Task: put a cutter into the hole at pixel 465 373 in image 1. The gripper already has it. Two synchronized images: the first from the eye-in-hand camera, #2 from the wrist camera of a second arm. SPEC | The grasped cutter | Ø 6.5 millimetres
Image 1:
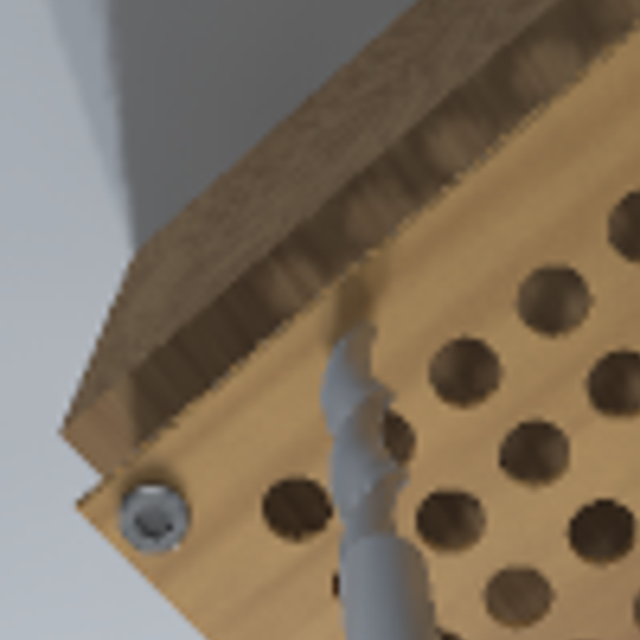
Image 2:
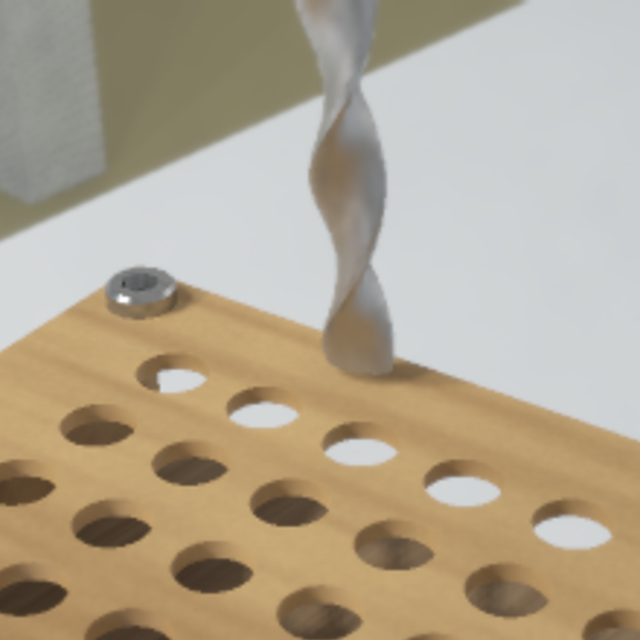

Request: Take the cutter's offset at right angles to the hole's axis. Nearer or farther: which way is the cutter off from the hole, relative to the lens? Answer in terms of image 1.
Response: Nearer
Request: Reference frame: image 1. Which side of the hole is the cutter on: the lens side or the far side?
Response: the lens side
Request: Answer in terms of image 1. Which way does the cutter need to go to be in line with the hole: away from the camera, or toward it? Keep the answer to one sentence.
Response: It needs to go away from the camera.
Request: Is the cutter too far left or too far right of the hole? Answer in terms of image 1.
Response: left
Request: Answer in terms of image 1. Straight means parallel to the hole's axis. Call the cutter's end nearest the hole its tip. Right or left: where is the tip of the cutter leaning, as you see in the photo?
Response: left
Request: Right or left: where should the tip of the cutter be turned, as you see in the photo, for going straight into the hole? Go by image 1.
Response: right
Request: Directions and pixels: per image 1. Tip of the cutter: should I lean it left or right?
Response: Right.
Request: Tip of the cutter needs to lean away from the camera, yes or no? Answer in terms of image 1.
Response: Yes
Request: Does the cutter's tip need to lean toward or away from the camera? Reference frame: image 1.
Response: It needs to lean away from the camera.
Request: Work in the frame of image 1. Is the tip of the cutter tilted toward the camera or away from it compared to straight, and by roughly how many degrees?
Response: Toward the camera, 4°
